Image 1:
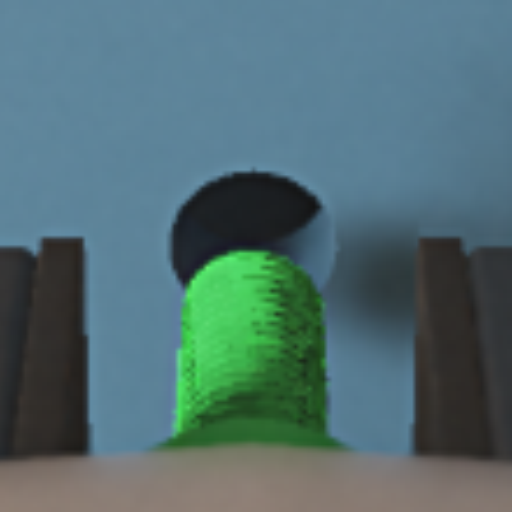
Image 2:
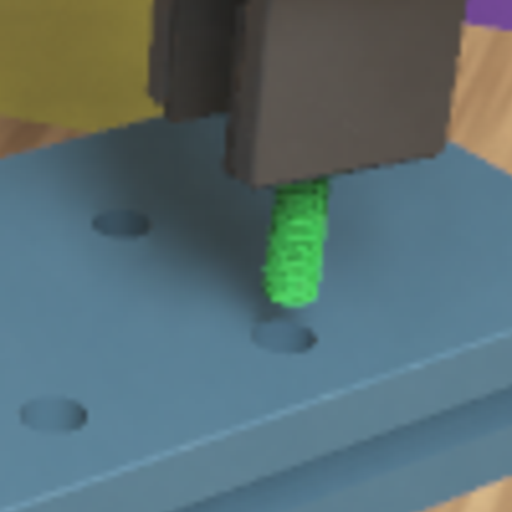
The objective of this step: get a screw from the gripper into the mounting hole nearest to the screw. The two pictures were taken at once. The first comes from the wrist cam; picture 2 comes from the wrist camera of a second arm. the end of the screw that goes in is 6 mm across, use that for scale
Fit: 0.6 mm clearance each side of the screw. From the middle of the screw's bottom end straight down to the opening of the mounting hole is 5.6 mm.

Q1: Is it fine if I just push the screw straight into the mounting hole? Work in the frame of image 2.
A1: Yes. It's lined up and straight, so slide it straight in.
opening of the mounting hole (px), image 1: [252, 247]
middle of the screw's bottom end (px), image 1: [252, 312]
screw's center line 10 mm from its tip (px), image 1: [252, 432]
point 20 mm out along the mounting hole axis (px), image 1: [252, 485]
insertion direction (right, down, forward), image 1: [0.00, -0.48, 0.88]
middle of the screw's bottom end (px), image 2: [290, 292]
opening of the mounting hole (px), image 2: [283, 337]
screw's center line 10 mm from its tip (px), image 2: [299, 209]
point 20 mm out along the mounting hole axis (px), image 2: [301, 171]
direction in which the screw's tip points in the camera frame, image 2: [-0.03, 0.82, 0.58]
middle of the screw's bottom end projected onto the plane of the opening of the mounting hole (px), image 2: [285, 337]
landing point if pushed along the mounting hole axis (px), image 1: [253, 251]
